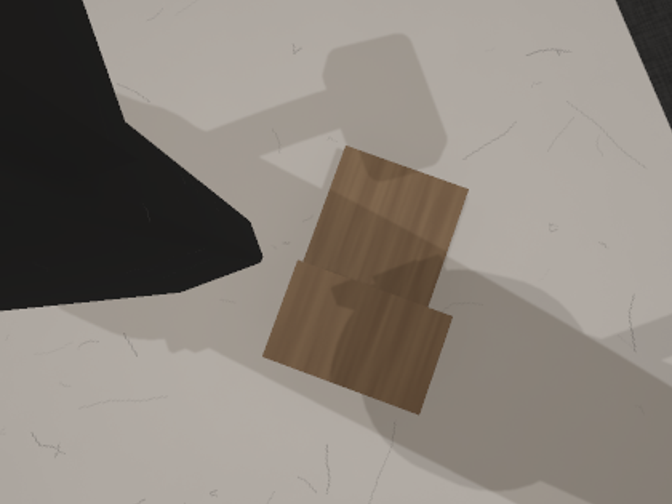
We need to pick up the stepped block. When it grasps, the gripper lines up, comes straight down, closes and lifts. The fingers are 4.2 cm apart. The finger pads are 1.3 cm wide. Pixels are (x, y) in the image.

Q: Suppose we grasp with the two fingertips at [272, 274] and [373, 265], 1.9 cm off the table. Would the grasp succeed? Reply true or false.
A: false
